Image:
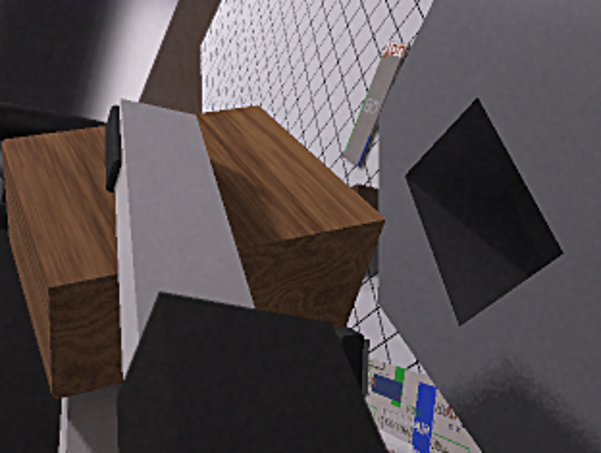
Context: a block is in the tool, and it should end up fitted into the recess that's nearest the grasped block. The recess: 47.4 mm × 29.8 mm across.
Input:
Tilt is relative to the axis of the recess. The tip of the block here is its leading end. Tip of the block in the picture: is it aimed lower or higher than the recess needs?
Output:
higher

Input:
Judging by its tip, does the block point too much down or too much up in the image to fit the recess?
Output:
up

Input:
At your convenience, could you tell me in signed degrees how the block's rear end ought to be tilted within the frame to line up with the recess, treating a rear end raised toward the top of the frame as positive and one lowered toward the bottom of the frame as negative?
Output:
+21°

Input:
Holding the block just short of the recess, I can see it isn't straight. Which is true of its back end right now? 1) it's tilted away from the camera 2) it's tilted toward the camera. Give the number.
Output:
2

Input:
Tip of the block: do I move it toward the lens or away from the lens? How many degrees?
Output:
Toward the lens, 11°

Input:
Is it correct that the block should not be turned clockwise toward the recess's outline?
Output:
No

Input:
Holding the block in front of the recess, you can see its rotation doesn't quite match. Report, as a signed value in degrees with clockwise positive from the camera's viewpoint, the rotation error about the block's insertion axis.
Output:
-15 degrees

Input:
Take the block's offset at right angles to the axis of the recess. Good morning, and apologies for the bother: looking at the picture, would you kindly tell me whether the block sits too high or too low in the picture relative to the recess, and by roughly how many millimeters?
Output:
Too low, by 9.3 mm
